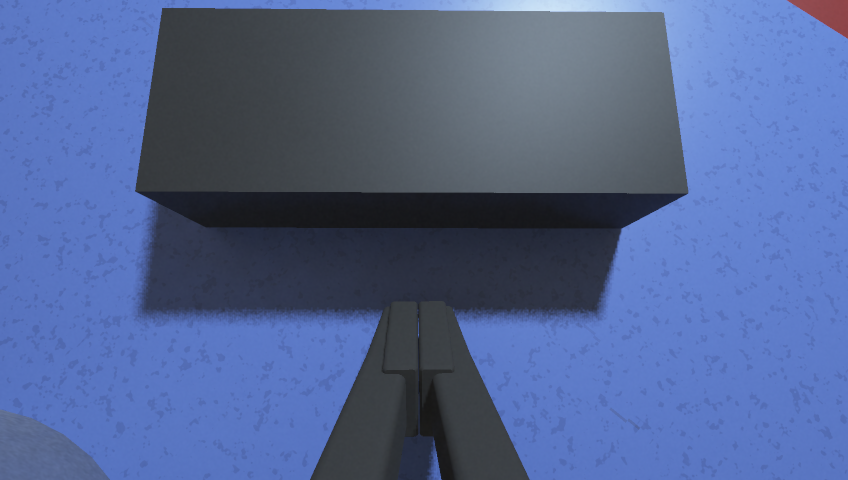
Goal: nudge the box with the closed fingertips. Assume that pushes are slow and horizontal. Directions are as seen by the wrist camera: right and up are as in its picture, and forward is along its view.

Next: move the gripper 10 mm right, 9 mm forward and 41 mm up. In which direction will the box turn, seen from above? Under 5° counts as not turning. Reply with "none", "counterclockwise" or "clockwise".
counterclockwise
